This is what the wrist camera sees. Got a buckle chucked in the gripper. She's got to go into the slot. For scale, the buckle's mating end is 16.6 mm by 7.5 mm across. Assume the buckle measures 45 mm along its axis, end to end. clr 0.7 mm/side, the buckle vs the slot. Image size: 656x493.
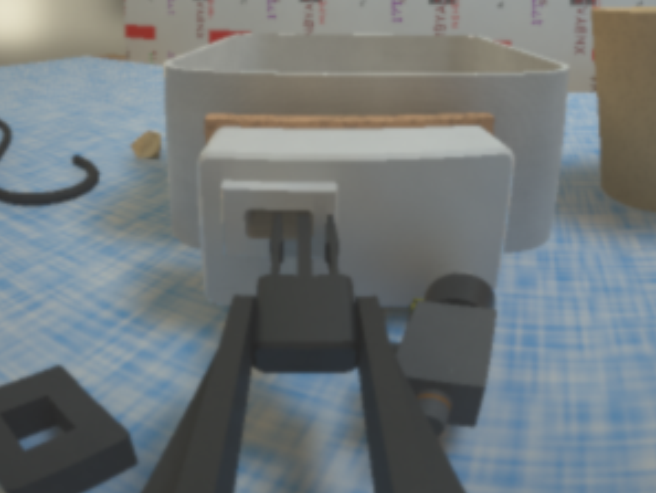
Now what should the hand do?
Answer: Tilt the buckle's tail end 11° nearer to the camera, pivoting on its leading end. Shift the buckle 6.5 mm to the left and 0.8 mm further from the camera. Then slide it straight in.

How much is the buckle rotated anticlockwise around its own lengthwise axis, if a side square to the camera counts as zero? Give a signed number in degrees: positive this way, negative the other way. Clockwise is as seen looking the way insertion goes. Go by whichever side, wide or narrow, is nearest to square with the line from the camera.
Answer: -1

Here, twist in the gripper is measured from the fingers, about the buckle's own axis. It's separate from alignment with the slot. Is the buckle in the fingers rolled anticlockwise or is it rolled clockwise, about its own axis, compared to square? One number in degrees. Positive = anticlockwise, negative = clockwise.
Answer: 0

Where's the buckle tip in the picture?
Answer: (304, 225)

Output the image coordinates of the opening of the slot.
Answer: (278, 224)

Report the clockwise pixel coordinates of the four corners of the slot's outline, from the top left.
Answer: (244, 208), (313, 210), (313, 239), (245, 238)

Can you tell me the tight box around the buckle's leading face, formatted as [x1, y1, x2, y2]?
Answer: [274, 213, 333, 236]

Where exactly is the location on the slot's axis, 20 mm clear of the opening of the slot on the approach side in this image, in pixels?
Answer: (274, 262)

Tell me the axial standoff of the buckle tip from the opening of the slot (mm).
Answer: 1.0 mm

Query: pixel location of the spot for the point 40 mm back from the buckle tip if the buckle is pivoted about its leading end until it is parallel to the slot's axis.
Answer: (302, 314)

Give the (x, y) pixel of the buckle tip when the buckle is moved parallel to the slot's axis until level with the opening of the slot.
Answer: (304, 224)

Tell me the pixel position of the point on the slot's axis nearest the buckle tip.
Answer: (278, 226)
